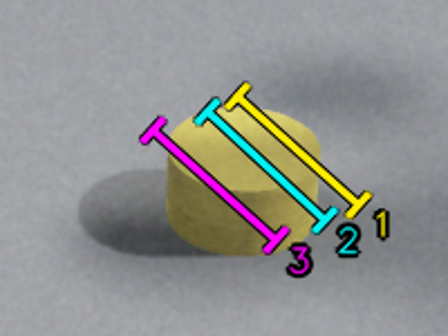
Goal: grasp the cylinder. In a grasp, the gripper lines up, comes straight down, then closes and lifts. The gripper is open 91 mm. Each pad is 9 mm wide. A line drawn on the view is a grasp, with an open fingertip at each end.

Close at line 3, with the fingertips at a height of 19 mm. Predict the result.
It's held firmly, and lifts cleanly.
